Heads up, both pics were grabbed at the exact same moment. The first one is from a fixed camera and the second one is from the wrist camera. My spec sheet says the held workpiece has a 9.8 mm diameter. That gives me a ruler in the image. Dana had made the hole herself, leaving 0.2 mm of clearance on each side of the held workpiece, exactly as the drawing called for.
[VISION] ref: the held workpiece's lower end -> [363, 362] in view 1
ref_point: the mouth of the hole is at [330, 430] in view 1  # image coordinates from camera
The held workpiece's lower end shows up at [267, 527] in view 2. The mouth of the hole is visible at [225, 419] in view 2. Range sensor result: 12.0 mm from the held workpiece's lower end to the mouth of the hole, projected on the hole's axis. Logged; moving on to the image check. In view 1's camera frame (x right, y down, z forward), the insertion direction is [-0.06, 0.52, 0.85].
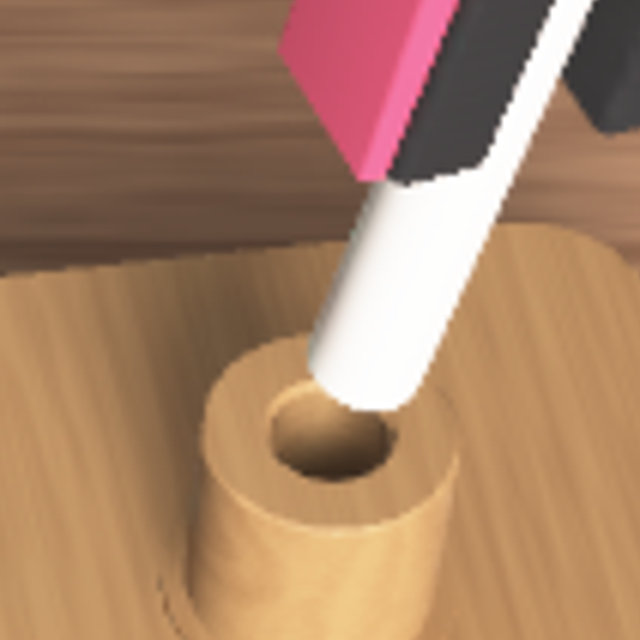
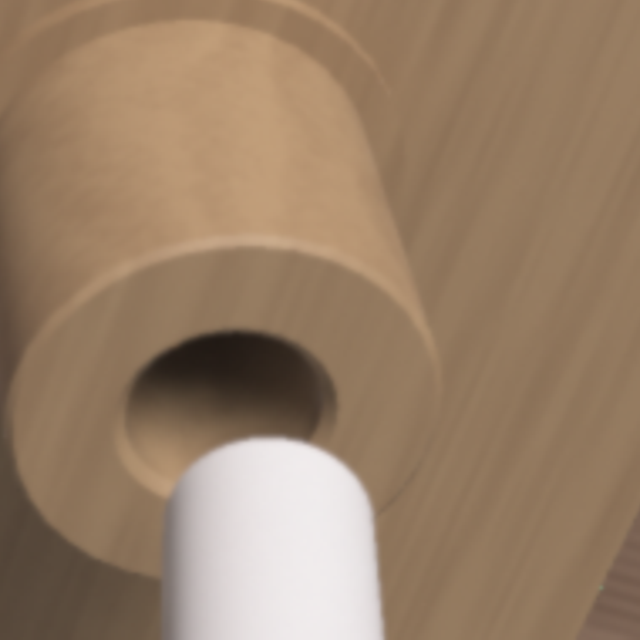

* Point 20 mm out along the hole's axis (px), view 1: [353, 266]
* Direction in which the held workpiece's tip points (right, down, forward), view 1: [-0.24, 0.48, 0.85]
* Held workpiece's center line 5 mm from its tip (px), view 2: [270, 593]
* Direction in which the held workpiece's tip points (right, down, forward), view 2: [0.03, -0.40, 0.92]
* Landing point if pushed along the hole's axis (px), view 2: [228, 365]
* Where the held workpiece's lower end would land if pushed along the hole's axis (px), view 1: [349, 458]
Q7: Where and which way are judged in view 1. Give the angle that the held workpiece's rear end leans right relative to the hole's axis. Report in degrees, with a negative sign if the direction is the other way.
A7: 10
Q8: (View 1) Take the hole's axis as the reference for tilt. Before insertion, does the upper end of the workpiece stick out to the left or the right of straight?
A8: right
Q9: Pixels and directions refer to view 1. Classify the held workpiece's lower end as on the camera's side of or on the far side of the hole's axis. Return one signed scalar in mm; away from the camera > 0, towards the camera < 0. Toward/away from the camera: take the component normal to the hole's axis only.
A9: -2.8
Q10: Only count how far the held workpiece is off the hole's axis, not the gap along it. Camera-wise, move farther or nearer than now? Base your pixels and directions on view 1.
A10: Farther
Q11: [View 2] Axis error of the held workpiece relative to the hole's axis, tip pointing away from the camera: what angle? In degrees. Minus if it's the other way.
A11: 8
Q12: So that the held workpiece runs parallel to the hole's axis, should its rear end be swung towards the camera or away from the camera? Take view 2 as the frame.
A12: Away
